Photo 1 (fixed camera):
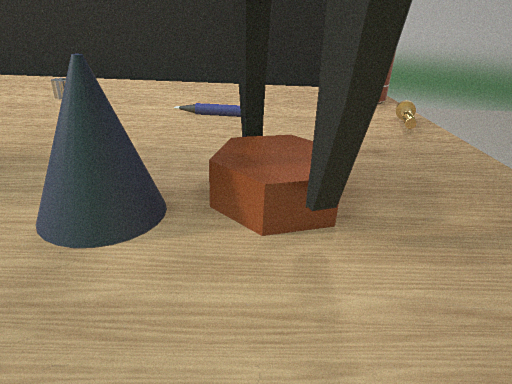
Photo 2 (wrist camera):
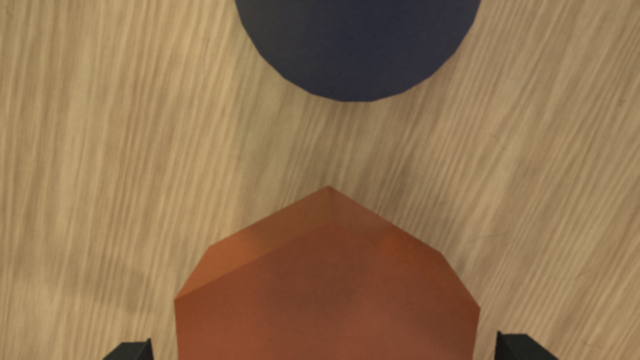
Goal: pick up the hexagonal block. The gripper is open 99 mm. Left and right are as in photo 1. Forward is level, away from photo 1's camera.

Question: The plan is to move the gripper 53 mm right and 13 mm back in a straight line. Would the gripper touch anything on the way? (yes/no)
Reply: yes
